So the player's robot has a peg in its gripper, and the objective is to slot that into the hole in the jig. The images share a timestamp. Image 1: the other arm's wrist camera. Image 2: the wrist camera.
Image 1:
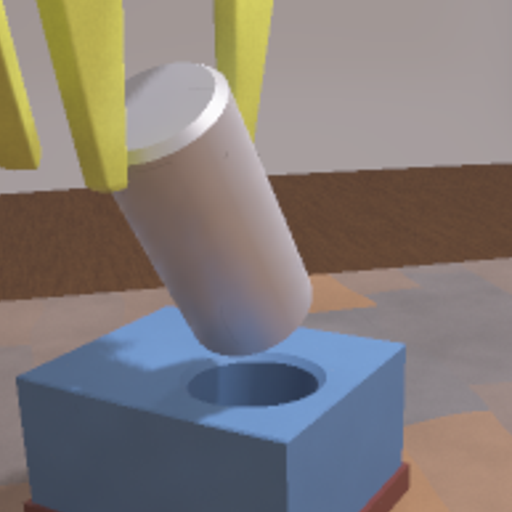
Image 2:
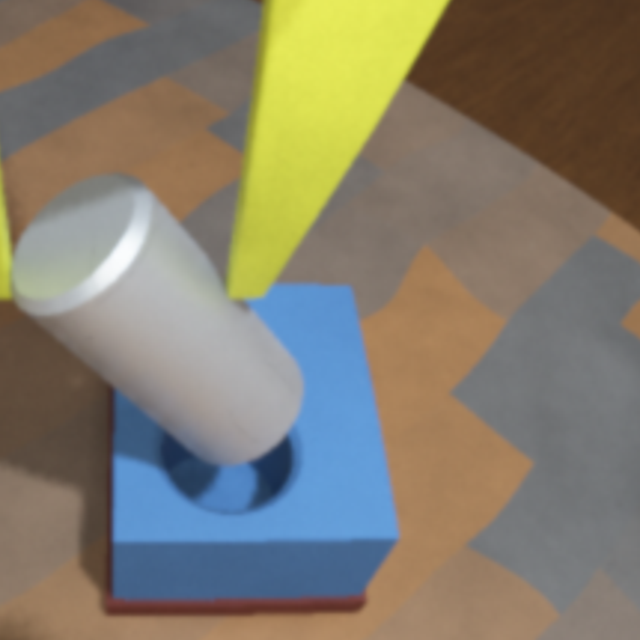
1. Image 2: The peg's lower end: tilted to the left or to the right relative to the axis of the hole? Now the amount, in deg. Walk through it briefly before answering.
Lower end at (244, 406)
50 mm back along its center line: (120, 283)
If it were straight, that would be at (278, 252)
The difference has a component of 149.1 px to the left
At about 5.4 px/mm, that's 149.1 / 5.4 = 27.6 mm
Its top leans asin(27.6 / 50) = 34° that way, so its lower end points to the right
=> Right, 34 deg
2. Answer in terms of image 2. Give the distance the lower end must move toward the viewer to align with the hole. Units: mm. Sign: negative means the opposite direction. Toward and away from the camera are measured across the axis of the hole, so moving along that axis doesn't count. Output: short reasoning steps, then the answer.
Image 2: lower end at (244, 406), hole at (228, 447)
Image 1: lower end at (253, 309), hole at (252, 377)
Let g be the gap along the axis, d the offset away from image 2's camera, and s the offset to the right in image 2
s ≈ 1.6 mm
In image 2 it looks 9.9 mm out along the axis: 0.53 g + 0.85 d - 0.01 s = 9.9
In image 1 it looks 16.7 mm out along the axis: 0.93 g + 0.27 d + 0.26 s = 16.7
Solving: g = 17.2 mm, d = 0.9 mm
=> 0.9
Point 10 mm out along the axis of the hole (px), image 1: (251, 340)
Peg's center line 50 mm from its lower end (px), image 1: (179, 161)
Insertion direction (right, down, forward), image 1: [0.02, 0.97, 0.26]
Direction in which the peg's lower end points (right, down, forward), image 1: [0.29, 0.66, 0.70]
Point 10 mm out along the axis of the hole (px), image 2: (233, 425)
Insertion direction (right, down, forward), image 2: [0.00, 0.58, 0.81]
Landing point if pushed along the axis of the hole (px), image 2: (235, 446)
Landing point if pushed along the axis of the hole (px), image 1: (255, 375)
